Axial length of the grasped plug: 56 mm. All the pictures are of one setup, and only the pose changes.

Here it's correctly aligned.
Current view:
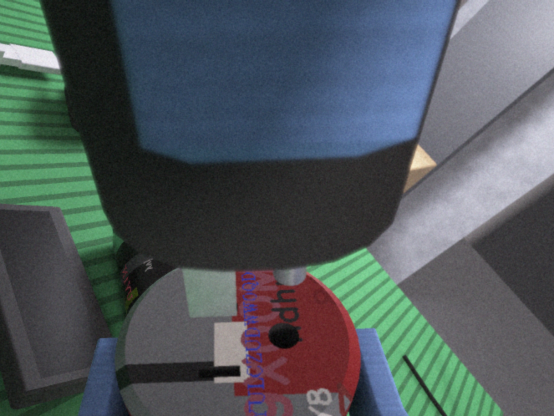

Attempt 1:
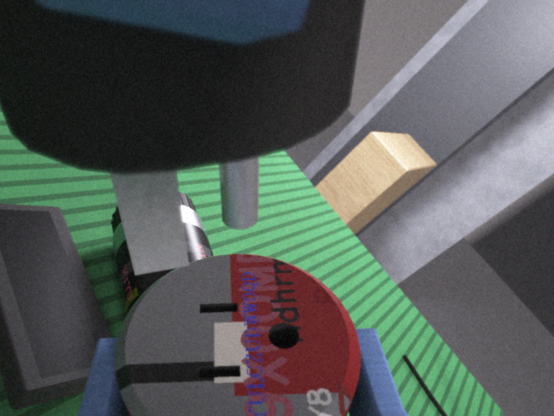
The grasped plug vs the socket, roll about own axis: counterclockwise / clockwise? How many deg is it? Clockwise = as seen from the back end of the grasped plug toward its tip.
11.3° counterclockwise
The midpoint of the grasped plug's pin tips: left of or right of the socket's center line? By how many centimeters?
0.7 cm left
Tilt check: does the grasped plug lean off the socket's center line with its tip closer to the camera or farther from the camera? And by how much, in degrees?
3.8° closer
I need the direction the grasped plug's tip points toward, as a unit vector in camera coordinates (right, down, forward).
[0.04, 0.74, 0.67]

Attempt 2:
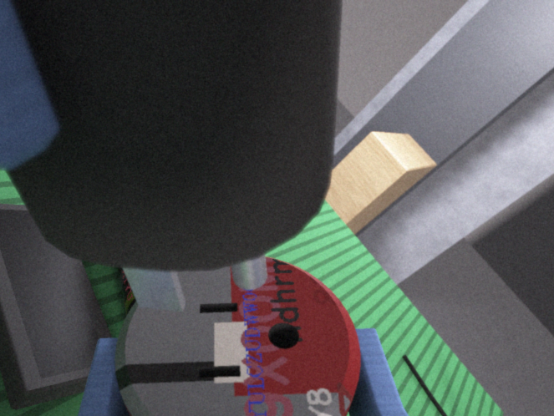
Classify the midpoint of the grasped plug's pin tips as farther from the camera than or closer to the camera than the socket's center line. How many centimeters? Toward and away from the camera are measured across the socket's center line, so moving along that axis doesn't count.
0.0 cm
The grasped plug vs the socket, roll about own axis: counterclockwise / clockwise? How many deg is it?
13.9° clockwise
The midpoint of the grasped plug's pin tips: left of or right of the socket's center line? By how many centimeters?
0.6 cm left
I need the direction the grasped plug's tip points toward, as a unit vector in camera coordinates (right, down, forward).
[0.12, 0.69, 0.71]

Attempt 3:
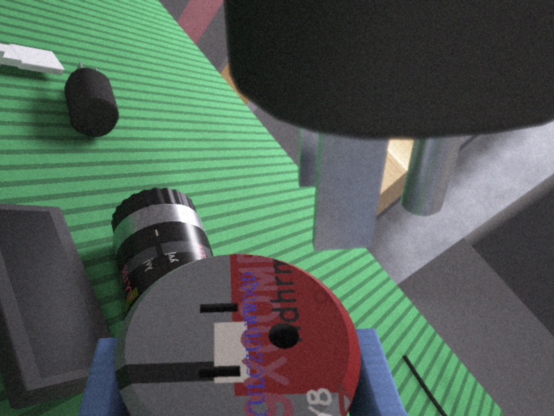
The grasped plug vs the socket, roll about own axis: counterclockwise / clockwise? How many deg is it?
0.0°
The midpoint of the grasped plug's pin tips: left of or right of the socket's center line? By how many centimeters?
1.5 cm right
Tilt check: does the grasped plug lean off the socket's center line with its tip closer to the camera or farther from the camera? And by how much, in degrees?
2.9° closer
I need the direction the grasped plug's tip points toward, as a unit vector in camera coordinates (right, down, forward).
[0.08, 0.74, 0.67]

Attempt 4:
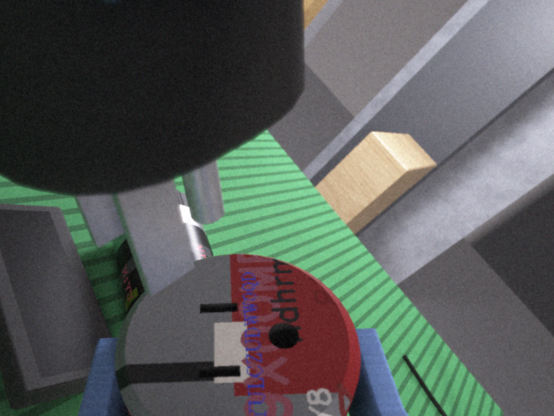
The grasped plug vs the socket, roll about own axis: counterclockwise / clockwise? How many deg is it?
40.4° counterclockwise
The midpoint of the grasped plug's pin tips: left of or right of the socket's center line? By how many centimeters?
1.0 cm left
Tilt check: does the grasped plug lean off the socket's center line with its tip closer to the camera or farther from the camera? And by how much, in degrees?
4.4° closer
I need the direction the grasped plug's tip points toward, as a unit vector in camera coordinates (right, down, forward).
[0.12, 0.74, 0.66]

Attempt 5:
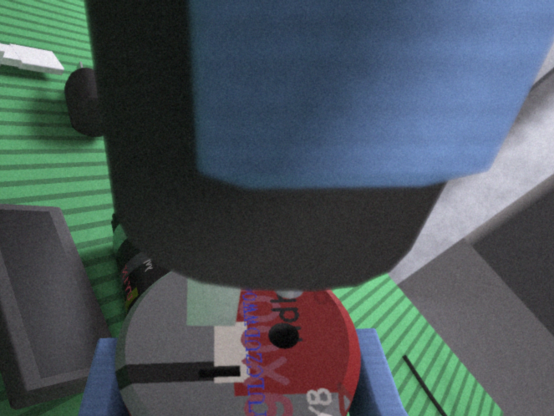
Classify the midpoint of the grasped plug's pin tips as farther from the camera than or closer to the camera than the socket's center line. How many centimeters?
0.2 cm closer
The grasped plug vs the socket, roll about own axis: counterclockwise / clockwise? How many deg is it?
0.4° counterclockwise
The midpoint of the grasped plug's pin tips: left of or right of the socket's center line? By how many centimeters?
0.0 cm
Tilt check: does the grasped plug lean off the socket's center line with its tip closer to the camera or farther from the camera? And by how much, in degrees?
0.8° farther
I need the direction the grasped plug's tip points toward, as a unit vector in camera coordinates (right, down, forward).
[-0.08, 0.68, 0.73]

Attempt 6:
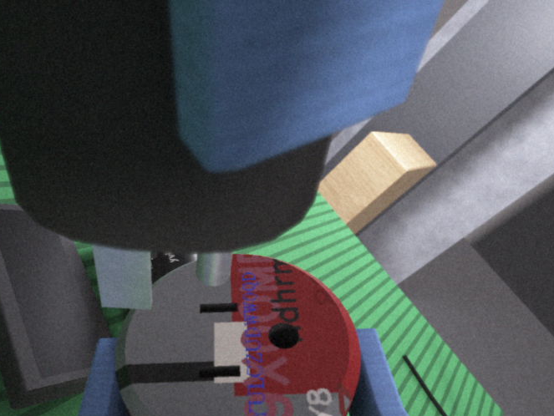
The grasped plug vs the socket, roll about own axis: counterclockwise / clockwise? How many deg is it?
1.7° clockwise
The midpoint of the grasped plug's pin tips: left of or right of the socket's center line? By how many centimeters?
1.1 cm left
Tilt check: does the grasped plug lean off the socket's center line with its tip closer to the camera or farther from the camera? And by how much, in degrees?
2.1° closer
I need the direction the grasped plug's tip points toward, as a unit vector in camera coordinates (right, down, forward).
[-0.08, 0.73, 0.68]
